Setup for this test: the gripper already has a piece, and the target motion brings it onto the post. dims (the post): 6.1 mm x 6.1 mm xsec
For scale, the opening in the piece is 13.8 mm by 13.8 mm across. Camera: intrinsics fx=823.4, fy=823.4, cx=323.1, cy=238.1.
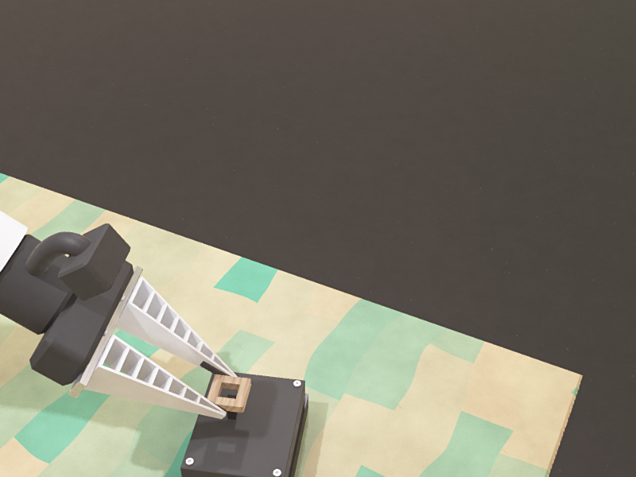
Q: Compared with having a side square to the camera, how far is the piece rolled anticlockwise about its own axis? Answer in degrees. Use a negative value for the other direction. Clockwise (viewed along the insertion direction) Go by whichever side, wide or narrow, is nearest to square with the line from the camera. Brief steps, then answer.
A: Across its leading end, its midline runs from (211,394) to (247,398)
Square to the camera, that would run from (210,398) to (247,394)
So it's rolled about 18° clockwise
Answer: -18
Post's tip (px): (230,398)
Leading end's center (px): (229,396)
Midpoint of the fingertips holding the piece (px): (229,397)
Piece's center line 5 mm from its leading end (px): (228,391)
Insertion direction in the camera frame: [-0.01, 0.78, 0.63]
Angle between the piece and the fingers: 55°
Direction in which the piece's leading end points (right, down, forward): [-0.01, 0.78, 0.63]
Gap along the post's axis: 2.5 mm
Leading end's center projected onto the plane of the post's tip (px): (229,398)
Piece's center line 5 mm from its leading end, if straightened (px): (228,391)
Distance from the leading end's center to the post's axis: 1.1 mm
